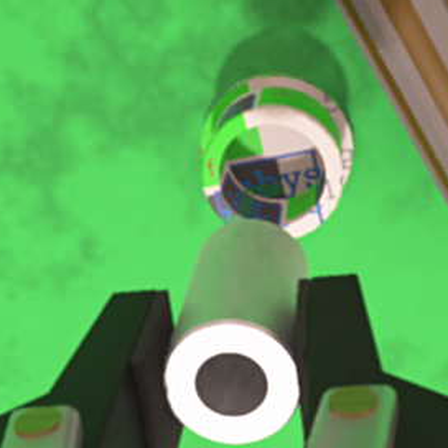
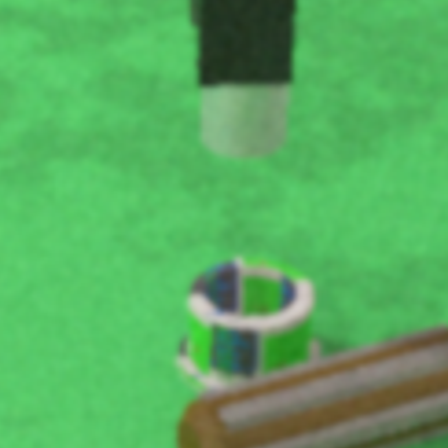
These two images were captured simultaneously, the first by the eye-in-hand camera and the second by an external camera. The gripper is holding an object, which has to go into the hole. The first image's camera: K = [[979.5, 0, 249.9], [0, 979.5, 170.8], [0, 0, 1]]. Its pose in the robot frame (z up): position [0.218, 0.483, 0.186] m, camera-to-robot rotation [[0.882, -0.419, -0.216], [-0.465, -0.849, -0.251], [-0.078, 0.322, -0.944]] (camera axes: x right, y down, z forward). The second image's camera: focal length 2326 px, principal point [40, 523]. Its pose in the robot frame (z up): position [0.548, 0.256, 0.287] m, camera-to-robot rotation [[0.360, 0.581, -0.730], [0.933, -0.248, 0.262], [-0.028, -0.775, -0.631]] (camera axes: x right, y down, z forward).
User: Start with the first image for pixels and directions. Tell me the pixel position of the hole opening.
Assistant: [271, 176]

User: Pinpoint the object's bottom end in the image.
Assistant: [252, 271]

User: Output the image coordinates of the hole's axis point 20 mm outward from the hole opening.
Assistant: [264, 216]

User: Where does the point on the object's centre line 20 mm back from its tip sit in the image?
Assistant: [240, 336]

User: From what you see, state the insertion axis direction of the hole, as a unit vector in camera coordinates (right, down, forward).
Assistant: [0.08, -0.32, 0.94]

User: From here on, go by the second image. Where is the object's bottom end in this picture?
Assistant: [243, 137]

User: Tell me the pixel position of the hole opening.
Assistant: [251, 291]

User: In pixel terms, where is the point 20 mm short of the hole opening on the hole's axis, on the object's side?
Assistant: [254, 208]

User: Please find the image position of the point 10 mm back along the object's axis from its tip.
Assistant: [244, 92]

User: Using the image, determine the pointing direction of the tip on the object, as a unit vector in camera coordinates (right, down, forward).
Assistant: [0.03, 0.77, 0.63]

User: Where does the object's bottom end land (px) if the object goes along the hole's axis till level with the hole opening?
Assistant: [238, 288]

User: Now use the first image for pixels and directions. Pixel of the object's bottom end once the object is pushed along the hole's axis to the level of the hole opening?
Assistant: [267, 189]

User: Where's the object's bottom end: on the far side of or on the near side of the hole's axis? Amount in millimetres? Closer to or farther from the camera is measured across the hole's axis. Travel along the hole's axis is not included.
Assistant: Far side, 2.7 mm

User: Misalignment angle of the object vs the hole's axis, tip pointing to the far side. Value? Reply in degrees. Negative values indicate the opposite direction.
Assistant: 0

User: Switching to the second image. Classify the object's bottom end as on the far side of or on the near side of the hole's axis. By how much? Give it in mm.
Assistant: Far side, 0.9 mm

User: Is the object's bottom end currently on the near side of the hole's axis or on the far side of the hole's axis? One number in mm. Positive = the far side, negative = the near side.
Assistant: 0.9
